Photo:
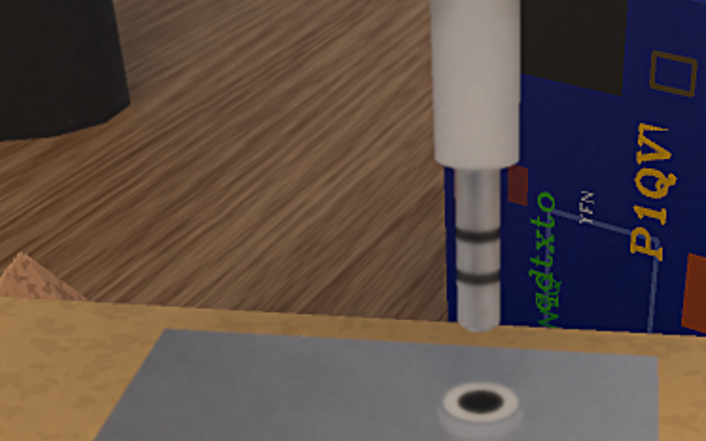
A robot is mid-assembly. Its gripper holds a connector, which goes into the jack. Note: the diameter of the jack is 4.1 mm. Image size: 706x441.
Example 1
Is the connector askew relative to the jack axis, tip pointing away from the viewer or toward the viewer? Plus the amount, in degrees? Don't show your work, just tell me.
6.1° toward
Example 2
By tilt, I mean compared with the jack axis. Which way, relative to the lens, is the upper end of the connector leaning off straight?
Away from the lens
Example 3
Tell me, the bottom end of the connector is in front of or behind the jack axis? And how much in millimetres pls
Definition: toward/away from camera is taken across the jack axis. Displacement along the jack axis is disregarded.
0 mm
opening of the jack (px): (480,402)
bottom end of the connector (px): (479,326)
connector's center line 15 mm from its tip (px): (477,144)
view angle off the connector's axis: 67.9°
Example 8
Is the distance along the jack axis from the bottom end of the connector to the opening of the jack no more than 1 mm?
no
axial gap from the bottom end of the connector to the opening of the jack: 7 mm
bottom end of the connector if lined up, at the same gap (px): (480,326)
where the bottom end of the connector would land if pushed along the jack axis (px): (479,402)
